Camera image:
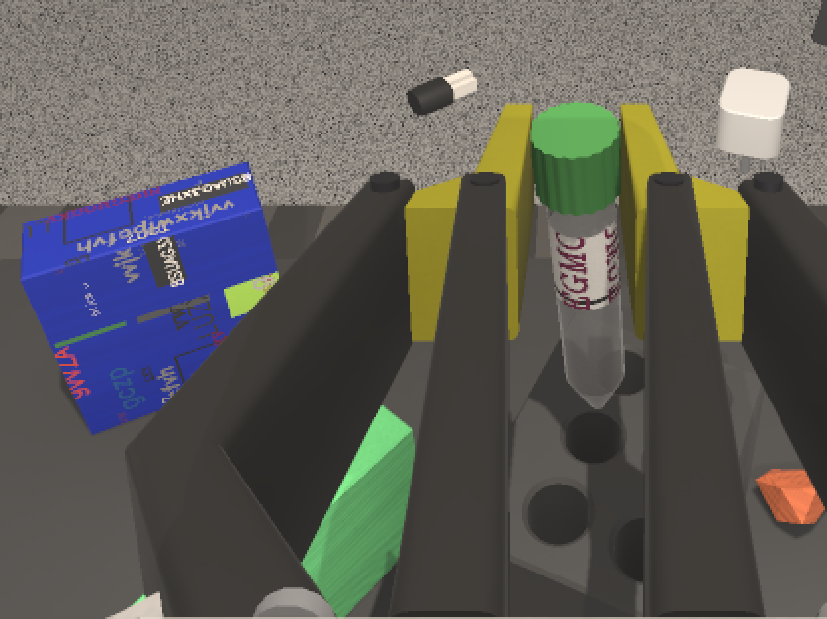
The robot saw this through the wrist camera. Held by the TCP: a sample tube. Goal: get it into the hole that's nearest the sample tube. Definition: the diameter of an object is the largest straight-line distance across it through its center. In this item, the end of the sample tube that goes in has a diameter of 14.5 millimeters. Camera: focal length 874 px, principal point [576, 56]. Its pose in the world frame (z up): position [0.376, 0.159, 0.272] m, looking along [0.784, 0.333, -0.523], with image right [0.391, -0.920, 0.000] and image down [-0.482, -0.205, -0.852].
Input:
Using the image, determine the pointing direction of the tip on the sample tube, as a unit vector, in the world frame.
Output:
[0.05, -0.05, -1.00]
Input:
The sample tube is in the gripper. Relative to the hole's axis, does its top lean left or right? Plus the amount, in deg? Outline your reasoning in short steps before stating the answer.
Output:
Tip at [597, 403]
50 mm back along its center line: [585, 262]
If it were straight, that would be at [600, 257]
The difference has a component of 14.9 px left
At about 4.54 px/mm, that's 14.9 / 4.54 = 3.3 mm
Its top leans asin(3.3 / 50) = 4° that way, so its tip points right
Answer: 4 degrees left
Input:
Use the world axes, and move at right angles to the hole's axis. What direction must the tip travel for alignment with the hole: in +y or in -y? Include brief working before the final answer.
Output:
Move right ≈ -1.0 mm, along [0.36, -0.93, 0.00]
Move away from the camera ≈ 0.1 mm, along [0.93, 0.36, 0.00]
y: -1.0 × -0.93 + 0.1 × 0.36 = 1.0 mm
Answer: +y
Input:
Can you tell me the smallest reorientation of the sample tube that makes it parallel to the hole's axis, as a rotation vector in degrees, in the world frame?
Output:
[3, 3, 0]
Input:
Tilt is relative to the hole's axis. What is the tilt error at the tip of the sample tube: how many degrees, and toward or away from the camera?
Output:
2° away from the camera
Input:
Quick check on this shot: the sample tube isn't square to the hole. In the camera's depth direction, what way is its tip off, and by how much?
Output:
Away from the camera, 2°
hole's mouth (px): [593, 434]
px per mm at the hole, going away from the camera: 3.4
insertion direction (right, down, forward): [0.00, 0.85, 0.52]
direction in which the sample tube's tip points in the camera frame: [0.07, 0.83, 0.55]
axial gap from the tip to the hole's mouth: 12.7 mm
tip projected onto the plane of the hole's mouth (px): [597, 434]
